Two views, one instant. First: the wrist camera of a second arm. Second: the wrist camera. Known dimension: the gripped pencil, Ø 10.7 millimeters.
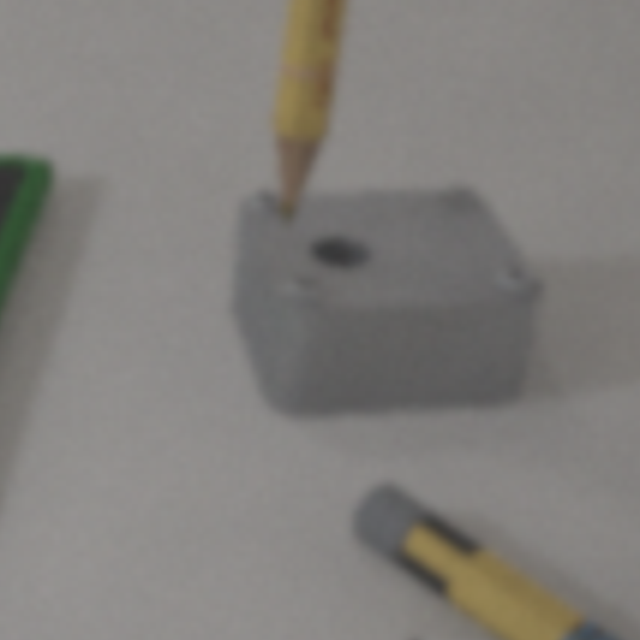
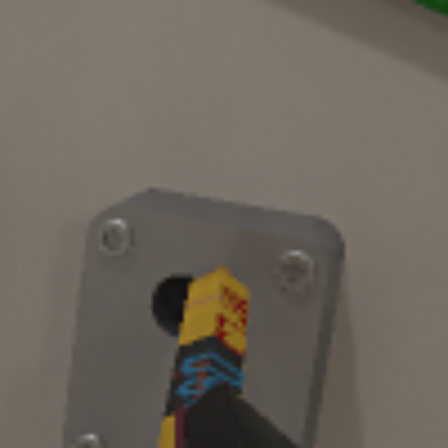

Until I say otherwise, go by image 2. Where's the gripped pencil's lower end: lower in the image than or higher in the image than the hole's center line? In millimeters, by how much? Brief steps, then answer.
Leading end at [222, 266], hole at [182, 306]
Gap along the axis ≈ 2.7 mm
Pushed straight in, it lands at [226, 263]
Its miss has a component of 45.1 px up in the image
Scale that way ≈ 5.7 px/mm
Offset = 45.1 / 5.7 = 7.9 mm
=> higher, 7.9 mm
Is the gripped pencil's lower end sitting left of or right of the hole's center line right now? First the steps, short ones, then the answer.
Leading end at [222, 266], hole at [182, 306]
Gap along the axis ≈ 2.7 mm
Pushed straight in, it lands at [226, 263]
Its miss has a component of 43.6 px right
Scale that way ≈ 5.7 px/mm
Offset = 43.6 / 5.7 = 7.6 mm
=> right
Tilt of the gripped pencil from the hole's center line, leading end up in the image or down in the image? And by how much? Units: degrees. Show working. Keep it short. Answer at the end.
Leading end at [222, 266]
50 mm back along its center line: [207, 382]
If it were straight, that would be at [143, 335]
The difference has a component of 45.3 px down in the image
At about 7.19 px/mm, that's 45.3 / 7.19 = 6.3 mm
Its tail end leans asin(6.3 / 50) = 7° that way, so its leading end points up in the image
=> up, 7 degrees
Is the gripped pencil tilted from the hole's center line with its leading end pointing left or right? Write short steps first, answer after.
Leading end at [222, 266]
50 mm back along its center line: [207, 382]
If it were straight, that would be at [143, 335]
The difference has a component of 61.0 px right
At about 7.27 px/mm, that's 61.0 / 7.27 = 8.4 mm
Its tail end leans asin(8.4 / 50) = 10° that way, so its leading end points left
=> left
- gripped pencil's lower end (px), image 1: [286, 224]
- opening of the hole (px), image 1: [340, 252]
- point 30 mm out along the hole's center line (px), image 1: [357, 104]
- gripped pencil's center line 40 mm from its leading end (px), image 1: [316, 13]
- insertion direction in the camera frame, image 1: [-0.02, 0.78, 0.62]
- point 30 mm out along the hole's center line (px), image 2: [135, 348]
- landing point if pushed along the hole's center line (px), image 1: [285, 237]
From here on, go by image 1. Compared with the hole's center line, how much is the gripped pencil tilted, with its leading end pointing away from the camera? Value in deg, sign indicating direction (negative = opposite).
-12
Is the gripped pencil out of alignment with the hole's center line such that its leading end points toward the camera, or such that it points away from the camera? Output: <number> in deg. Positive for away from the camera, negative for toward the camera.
-12
